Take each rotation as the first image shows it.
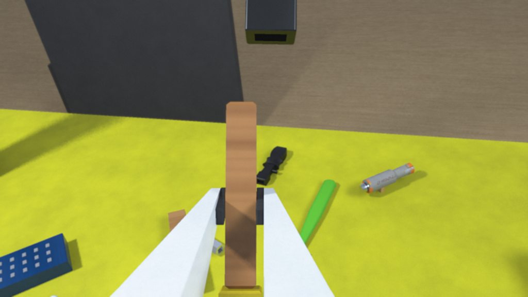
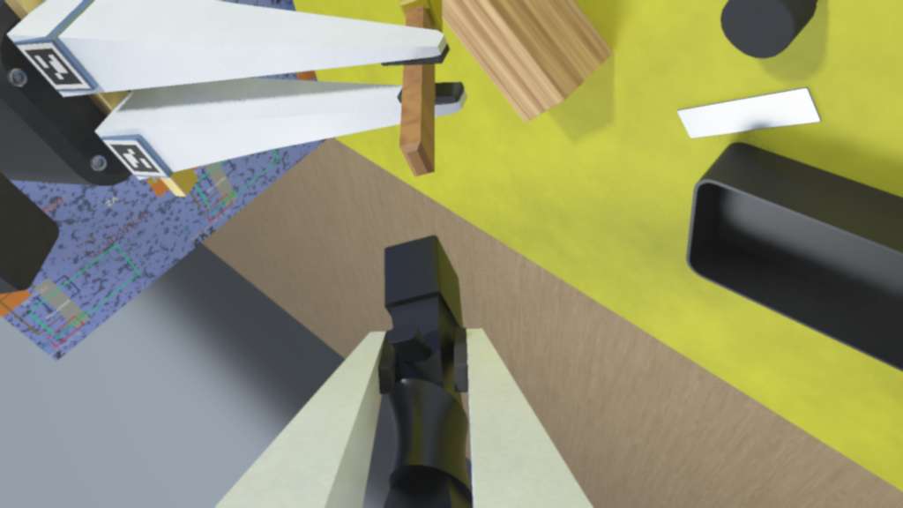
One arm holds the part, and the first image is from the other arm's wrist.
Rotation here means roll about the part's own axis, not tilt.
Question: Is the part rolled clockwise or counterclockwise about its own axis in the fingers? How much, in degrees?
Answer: 16° clockwise
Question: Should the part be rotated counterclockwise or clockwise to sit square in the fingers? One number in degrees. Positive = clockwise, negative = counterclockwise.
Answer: -16
